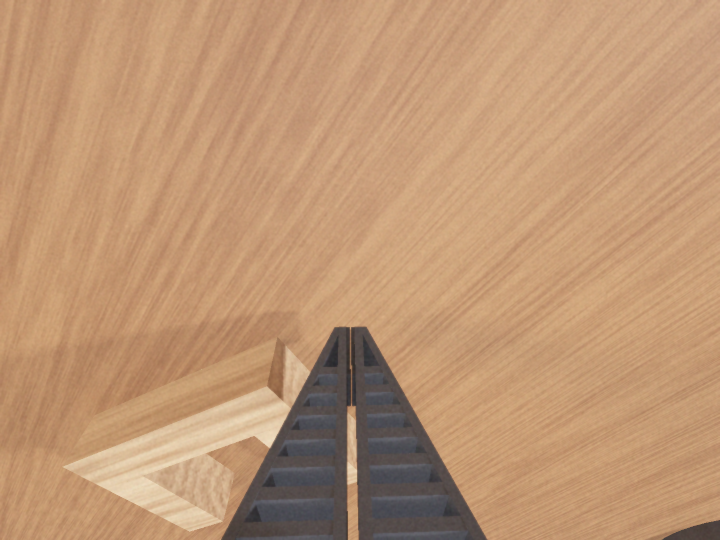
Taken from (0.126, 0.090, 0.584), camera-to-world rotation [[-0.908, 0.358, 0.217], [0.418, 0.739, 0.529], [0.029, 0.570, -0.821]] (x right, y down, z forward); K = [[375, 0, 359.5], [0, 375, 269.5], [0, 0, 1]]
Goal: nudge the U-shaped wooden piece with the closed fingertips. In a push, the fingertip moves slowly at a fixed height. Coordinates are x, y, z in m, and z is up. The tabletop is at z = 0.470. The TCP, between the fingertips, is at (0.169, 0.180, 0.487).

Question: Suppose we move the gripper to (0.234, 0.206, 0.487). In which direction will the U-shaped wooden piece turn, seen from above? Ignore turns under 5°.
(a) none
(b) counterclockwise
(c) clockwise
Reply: a
